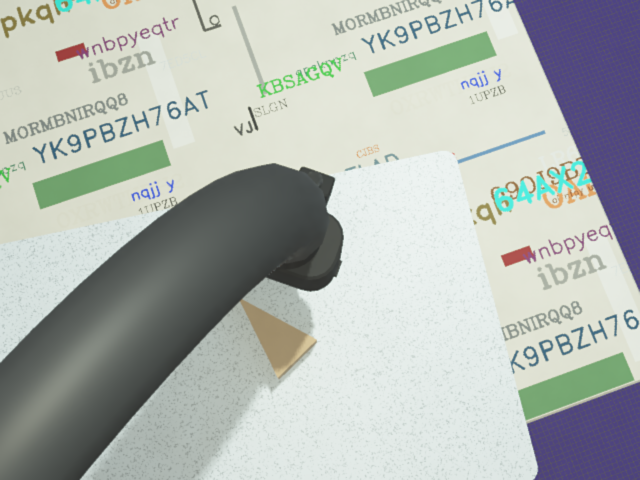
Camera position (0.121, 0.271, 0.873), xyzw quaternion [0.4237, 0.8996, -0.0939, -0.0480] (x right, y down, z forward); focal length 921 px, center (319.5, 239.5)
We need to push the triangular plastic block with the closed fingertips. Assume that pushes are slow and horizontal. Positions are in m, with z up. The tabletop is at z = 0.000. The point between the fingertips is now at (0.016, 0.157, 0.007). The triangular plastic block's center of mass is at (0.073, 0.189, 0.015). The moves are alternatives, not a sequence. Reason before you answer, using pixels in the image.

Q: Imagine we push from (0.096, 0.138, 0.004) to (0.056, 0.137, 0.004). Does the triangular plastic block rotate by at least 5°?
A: Center of mass: (277, 339)
Path: (221, 324) to (248, 292)
Looking along the push, its line passes 0.051 m left of the center of mass.
Pushing on the left turns it clockwise.
Answer: Yes

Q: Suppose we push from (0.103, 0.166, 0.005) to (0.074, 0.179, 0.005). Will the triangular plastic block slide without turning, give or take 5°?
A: Center of mass: (277, 339)
Path: (239, 349) to (269, 334)
Looking along the push, its line passes 0.009 m left of the center of mass.
Pushing on the left turns it clockwise.
Answer: No.

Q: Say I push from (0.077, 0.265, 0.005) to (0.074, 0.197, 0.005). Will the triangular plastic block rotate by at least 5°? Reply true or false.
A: Center of mass: (277, 339)
Path: (338, 395) to (284, 347)
Looking along the push, its line passes 0.001 m left of the center of mass.
That leaves almost no lever to turn it.
Answer: false

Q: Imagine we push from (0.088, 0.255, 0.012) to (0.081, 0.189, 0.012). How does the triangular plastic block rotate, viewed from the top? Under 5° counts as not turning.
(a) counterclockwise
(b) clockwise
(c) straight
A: Center of mass: (277, 339)
Path: (322, 397) to (273, 346)
Looking along the push, its line passes 0.008 m left of the center of mass.
Pushing on the left turns it clockwise.
Answer: b
